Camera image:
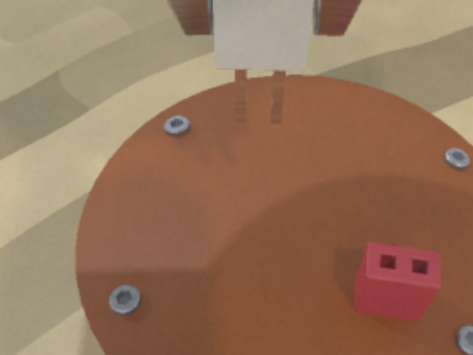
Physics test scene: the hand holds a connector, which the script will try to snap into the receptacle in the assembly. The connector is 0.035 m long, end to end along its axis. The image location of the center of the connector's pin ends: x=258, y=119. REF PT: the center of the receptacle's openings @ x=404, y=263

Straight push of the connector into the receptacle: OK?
No. Roll the connector 6.7° clockwise, as seen from its top. Shift the connector 25.3 mm right and 11.0 mm closer to the camera. Then push it straight in.

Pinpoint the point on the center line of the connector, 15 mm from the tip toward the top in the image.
x=261, y=35

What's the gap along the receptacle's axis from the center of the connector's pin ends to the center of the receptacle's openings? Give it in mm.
13.8 mm

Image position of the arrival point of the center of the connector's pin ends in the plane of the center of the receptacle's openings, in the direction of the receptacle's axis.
x=258, y=179

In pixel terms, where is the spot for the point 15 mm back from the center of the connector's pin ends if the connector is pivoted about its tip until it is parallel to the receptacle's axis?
x=257, y=35

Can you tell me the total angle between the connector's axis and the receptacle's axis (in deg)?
1.8°

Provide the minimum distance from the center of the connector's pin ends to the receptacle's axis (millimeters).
27.6 mm
